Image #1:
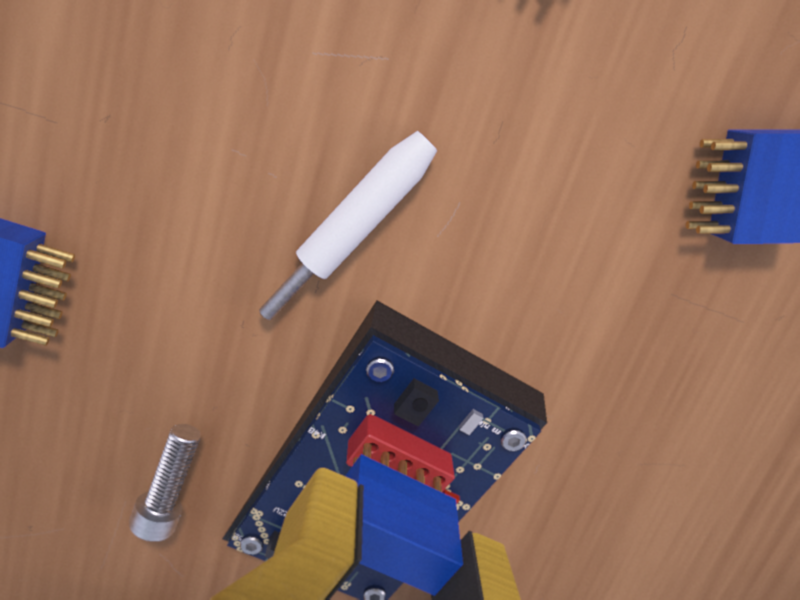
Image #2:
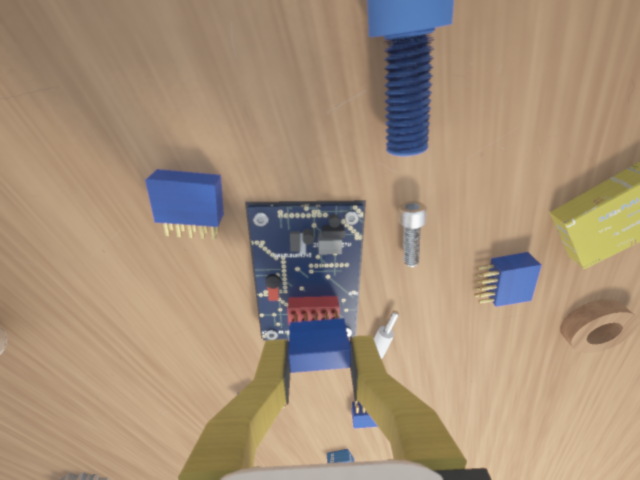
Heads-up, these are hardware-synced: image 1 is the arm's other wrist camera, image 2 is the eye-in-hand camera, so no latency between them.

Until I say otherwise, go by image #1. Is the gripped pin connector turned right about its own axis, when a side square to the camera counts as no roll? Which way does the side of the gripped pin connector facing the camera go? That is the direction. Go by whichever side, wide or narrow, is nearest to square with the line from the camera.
yes
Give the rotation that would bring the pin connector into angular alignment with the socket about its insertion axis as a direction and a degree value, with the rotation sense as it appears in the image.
clockwise 2 deg
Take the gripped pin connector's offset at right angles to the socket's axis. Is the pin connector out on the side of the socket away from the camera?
No
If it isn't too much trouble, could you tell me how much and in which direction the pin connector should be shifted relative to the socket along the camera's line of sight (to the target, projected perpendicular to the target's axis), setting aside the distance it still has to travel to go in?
1.0 mm away from the camera
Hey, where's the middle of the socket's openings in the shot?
[401, 471]
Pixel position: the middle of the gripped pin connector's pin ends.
[397, 469]
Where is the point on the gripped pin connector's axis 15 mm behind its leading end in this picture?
[397, 513]
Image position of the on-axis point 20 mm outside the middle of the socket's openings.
[403, 532]
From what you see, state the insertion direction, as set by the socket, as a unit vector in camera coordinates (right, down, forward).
[-0.03, -0.44, 0.90]
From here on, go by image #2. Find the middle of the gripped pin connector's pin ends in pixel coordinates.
[316, 317]
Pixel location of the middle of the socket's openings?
[313, 316]
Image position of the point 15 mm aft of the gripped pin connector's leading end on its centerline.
[318, 339]
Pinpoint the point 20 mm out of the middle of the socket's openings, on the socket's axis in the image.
[314, 346]
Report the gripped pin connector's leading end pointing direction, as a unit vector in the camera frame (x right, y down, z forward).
[-0.08, -0.45, 0.89]
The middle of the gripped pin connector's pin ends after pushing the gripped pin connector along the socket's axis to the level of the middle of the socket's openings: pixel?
[316, 316]
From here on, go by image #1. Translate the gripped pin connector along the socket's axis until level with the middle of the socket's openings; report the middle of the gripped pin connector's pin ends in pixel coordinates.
[397, 468]
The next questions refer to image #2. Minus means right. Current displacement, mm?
-1.3 mm
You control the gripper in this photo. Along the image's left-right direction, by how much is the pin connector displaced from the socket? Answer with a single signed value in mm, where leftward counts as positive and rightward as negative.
-1.3 mm
